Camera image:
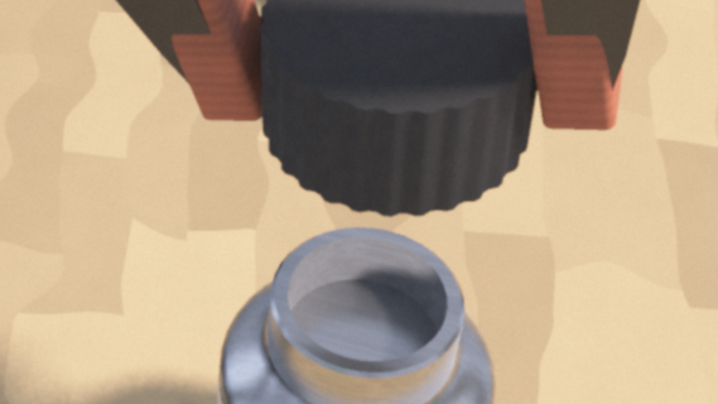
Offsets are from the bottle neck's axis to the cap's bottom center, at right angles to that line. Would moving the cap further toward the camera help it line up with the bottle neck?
Yes
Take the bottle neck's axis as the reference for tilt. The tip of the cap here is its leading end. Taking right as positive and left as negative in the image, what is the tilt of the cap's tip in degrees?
3°
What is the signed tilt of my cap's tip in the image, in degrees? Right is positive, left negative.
3°
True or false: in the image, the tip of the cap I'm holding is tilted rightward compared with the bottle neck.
True
